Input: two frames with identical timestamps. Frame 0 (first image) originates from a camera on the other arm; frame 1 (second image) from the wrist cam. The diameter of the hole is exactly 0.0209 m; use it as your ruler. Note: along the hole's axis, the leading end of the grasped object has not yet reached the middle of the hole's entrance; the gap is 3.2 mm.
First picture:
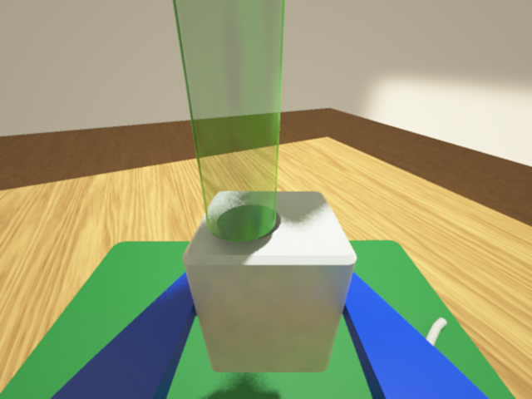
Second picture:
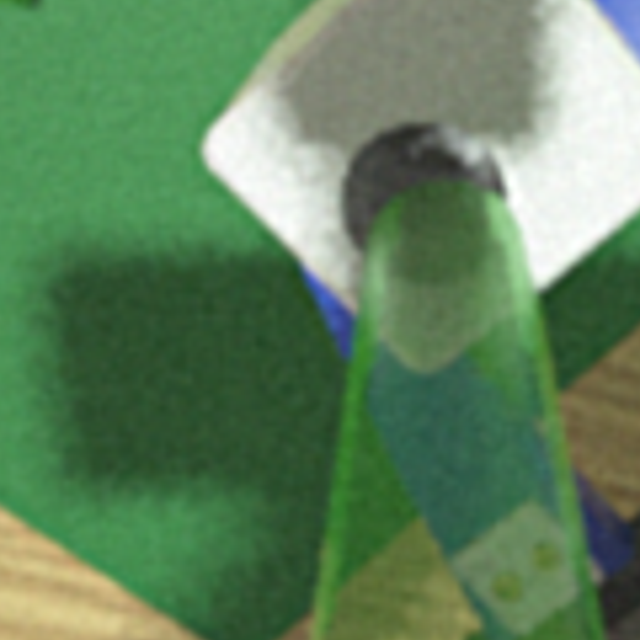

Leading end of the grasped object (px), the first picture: (242, 221)
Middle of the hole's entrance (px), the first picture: (249, 220)
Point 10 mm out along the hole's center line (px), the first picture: (247, 192)
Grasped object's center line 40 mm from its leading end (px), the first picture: (233, 59)
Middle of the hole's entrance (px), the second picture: (424, 205)
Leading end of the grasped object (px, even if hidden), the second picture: (447, 256)
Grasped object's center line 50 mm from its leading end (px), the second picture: (452, 451)
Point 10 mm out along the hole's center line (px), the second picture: (421, 232)
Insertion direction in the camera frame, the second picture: [0.02, -0.43, 0.90]
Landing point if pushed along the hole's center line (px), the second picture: (447, 247)
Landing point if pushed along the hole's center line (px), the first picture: (242, 230)

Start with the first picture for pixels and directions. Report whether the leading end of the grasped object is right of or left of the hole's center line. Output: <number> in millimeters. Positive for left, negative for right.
+2

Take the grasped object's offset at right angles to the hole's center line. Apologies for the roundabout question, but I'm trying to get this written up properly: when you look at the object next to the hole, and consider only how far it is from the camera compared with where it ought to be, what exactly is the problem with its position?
It's too close to the camera

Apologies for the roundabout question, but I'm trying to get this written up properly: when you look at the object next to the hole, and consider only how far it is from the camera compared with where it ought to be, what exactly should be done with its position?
Move it farther from the camera
